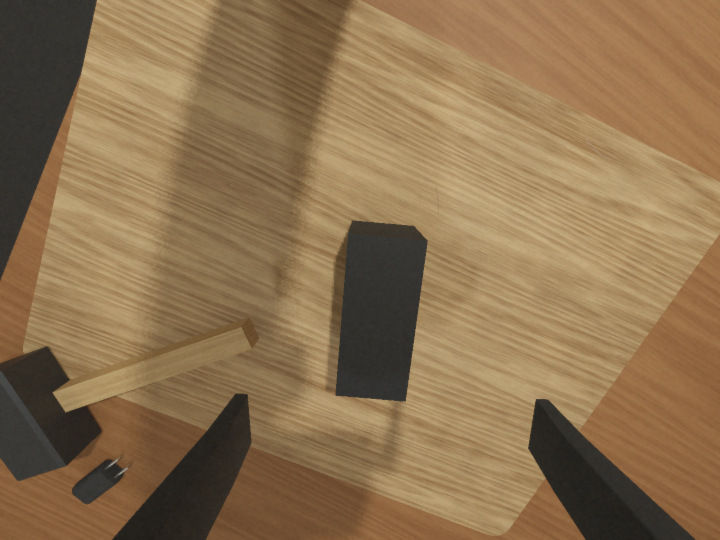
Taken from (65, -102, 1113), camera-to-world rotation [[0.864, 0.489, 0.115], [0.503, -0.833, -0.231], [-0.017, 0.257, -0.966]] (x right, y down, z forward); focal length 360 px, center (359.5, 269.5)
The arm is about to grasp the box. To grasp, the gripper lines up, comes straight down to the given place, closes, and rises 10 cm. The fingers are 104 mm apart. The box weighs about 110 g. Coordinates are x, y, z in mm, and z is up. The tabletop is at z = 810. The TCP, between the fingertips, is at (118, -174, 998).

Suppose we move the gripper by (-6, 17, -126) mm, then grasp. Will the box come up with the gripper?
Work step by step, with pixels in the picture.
Open fingertips: (309, 278) and (459, 280)
Their height above the table: 63 mm
Way in: clear.
The fingers overlap it by 8 mm from their tips.
Width at the pads: 53 mm
Once gripped, the pads press on it about 5° from head-on.
Weight: about 110 g
Center of mass: (377, 305), 30 mm horizontally from the middle of where it's gripped
The pads can hold that.
Answer: Yes.

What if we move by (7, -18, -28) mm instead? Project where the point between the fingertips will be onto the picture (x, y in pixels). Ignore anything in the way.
(377, 417)

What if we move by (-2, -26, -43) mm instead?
(352, 400)

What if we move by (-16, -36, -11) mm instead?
(308, 451)

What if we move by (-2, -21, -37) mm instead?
(358, 401)

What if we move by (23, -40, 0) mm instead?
(386, 519)

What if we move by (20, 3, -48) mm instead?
(420, 372)

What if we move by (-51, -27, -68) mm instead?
(278, 336)
